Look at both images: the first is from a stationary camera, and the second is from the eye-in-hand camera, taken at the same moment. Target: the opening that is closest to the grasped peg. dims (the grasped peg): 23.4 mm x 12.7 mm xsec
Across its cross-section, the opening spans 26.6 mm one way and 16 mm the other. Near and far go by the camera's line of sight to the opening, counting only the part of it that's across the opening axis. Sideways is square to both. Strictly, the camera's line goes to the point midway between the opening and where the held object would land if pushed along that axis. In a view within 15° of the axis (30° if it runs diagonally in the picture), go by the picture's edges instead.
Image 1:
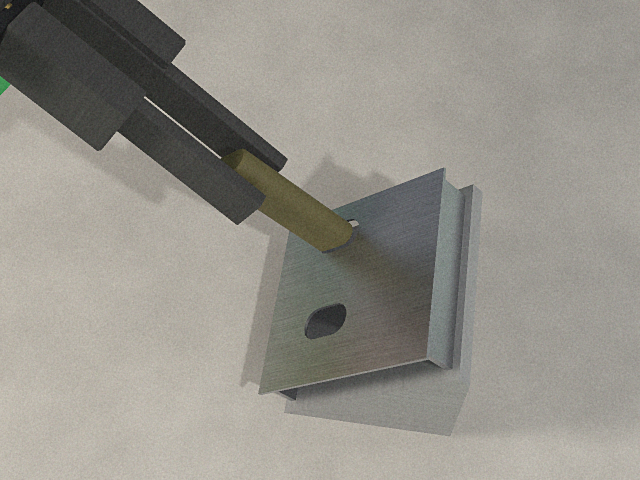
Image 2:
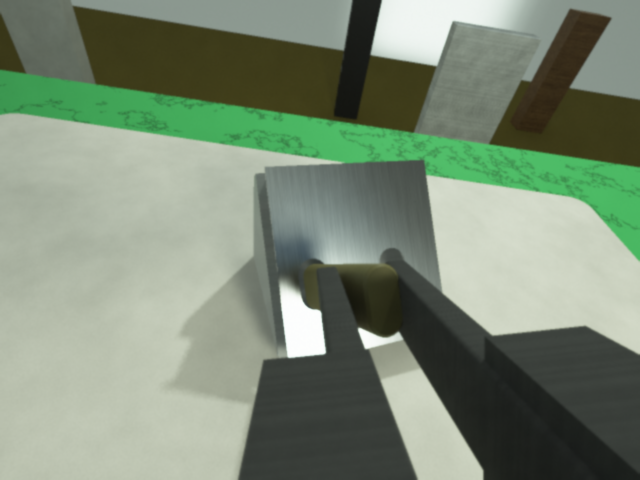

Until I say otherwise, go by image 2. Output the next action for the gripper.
It's lined up and straight, so push it straight in.
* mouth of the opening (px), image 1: (338, 236)
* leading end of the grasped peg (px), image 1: (336, 238)
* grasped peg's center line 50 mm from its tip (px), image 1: (263, 188)
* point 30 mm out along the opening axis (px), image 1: (295, 207)
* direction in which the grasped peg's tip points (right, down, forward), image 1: [0.68, 0.45, 0.58]
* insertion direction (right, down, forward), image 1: [0.68, 0.45, 0.57]
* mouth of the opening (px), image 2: (314, 284)
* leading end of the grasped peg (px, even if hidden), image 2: (316, 286)
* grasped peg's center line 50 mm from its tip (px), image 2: (355, 294)
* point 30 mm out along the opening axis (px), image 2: (334, 288)
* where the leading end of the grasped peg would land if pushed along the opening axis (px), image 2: (316, 286)
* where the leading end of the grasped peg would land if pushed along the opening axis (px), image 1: (336, 238)
